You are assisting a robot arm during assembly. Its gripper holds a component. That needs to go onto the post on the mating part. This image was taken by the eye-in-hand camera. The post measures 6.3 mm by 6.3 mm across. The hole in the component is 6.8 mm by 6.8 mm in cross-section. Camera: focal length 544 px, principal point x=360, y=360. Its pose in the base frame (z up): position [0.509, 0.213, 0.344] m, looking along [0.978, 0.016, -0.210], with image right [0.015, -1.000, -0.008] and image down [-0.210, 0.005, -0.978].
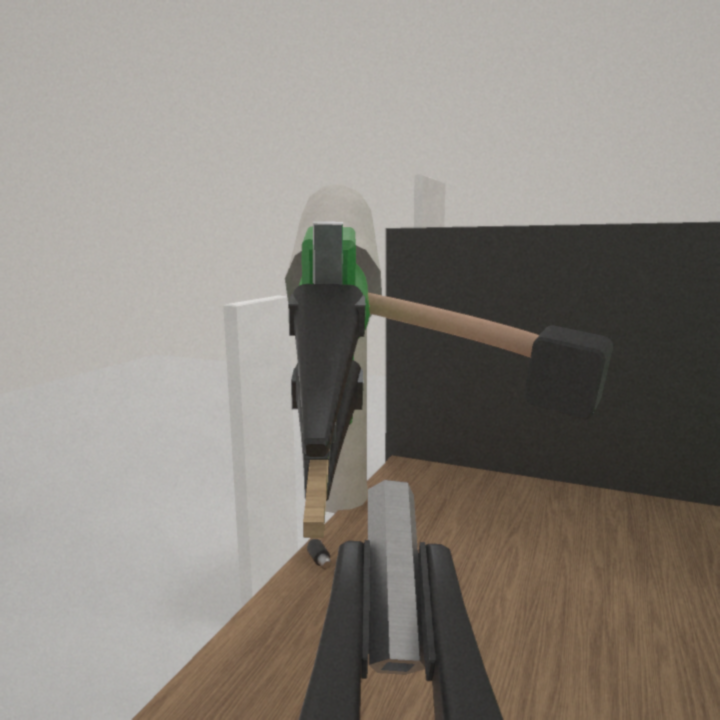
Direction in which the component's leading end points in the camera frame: [0.00, -0.72, 0.69]
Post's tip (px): x=313, y=530

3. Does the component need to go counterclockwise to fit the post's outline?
Yes

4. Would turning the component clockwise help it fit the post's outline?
No.

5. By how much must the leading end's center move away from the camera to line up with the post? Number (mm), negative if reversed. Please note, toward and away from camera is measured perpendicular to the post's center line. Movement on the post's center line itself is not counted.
16.2
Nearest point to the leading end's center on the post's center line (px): x=312, y=535
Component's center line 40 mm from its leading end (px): x=396, y=640

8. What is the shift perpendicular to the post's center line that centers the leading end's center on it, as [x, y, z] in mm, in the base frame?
[2.7, 23.3, -15.6]

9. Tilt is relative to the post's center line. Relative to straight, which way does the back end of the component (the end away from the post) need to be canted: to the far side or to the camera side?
Camera side

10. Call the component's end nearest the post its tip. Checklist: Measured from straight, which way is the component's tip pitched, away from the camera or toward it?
The tip is pitched 22° toward the camera.
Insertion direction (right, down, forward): [-0.02, -0.41, 0.91]
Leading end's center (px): x=390, y=491

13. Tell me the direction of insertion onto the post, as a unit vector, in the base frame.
[0.98, 0.03, 0.21]
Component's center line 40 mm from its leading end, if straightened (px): x=403, y=605
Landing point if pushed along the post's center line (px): x=390, y=486

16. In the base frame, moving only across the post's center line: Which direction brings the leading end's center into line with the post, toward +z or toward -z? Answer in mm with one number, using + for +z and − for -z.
-15.6

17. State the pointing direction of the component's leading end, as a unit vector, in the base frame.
[0.83, 0.00, 0.56]

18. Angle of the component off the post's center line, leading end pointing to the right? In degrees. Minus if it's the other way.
1
